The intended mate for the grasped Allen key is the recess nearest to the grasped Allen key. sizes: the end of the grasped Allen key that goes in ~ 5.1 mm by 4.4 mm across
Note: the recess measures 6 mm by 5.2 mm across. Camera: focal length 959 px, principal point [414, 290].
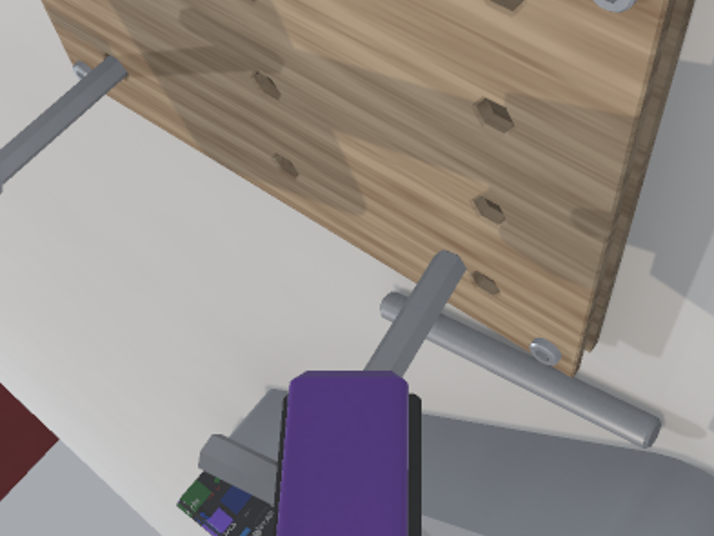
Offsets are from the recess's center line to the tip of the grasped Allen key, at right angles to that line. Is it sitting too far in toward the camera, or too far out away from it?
Too far in toward the camera
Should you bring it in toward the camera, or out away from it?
Out away from it
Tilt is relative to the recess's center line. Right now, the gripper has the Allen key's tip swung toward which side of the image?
Left
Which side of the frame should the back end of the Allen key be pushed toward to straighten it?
Left
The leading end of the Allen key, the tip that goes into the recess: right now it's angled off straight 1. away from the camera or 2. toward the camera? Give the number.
1
